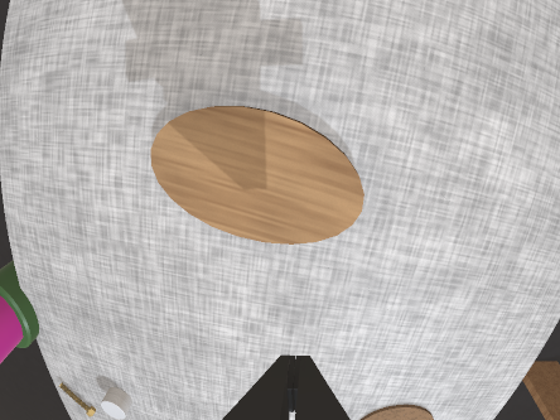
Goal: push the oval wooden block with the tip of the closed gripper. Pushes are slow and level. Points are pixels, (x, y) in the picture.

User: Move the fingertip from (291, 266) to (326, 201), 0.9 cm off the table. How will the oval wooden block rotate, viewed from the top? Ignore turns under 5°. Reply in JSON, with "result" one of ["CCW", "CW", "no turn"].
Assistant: {"result": "CCW"}
